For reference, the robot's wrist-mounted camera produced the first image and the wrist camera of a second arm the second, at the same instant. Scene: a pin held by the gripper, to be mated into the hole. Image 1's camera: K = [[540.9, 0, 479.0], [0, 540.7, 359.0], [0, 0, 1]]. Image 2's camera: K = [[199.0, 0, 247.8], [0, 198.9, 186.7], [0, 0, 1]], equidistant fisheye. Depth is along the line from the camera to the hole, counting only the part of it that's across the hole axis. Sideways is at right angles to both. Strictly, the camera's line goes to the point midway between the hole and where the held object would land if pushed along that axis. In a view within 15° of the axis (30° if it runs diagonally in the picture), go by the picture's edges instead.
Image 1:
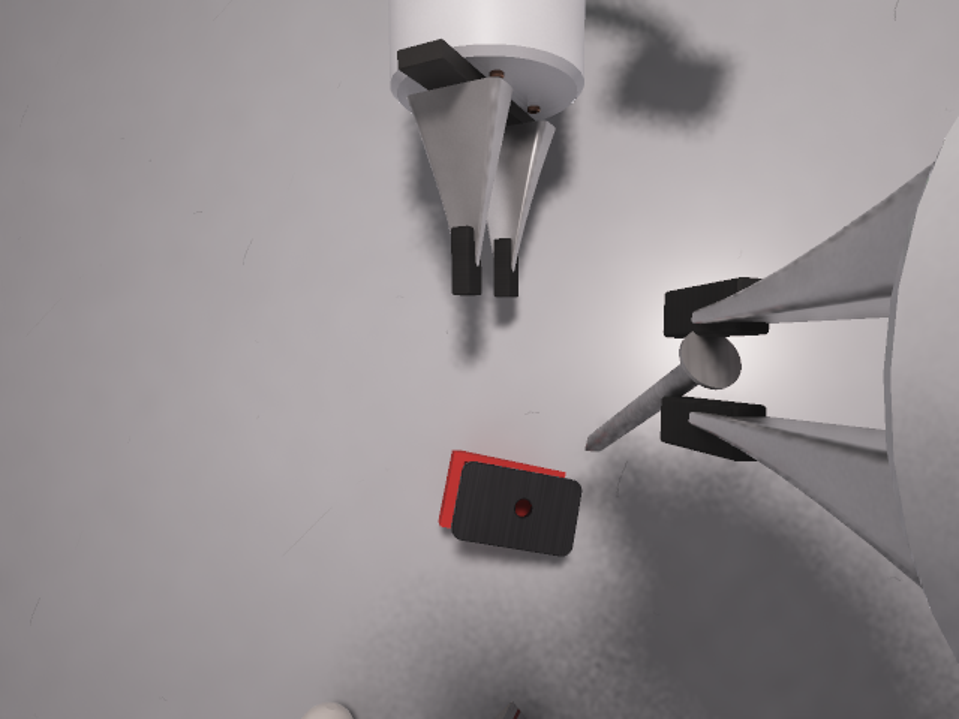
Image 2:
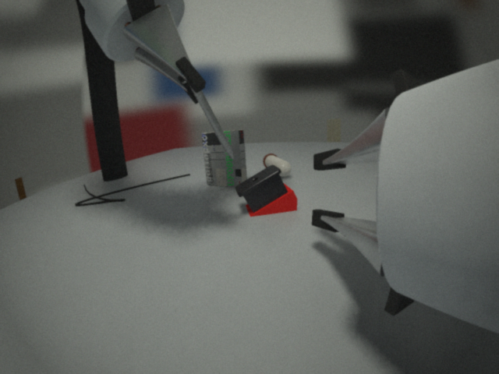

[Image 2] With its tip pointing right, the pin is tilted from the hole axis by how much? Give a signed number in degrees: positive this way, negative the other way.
-3

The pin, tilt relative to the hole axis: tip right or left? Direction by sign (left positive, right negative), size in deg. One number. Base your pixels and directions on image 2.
3

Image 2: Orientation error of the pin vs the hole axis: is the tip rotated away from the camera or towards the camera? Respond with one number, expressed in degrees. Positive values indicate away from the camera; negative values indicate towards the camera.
18

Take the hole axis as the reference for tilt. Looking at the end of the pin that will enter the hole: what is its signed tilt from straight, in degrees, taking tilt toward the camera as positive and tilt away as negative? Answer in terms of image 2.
-18°

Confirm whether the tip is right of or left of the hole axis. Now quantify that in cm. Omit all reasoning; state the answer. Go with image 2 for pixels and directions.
left, 0.7 cm

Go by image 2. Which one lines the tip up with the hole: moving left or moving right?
right

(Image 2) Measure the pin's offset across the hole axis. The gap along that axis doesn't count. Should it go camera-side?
No.

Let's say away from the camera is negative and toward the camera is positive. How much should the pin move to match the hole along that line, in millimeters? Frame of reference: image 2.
-25 mm
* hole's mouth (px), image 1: (524, 508)
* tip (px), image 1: (586, 449)
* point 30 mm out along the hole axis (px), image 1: (548, 526)
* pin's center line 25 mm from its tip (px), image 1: (618, 425)
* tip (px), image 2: (233, 159)
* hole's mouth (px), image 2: (254, 179)
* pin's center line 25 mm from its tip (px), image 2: (219, 132)
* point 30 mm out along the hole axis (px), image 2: (238, 152)
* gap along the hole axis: 3.1 cm
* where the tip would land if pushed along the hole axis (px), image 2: (252, 191)
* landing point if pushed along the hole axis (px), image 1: (556, 443)

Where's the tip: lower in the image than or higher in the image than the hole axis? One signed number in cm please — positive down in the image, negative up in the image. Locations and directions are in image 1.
-2.6

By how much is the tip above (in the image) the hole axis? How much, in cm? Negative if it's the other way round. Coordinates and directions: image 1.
2.6
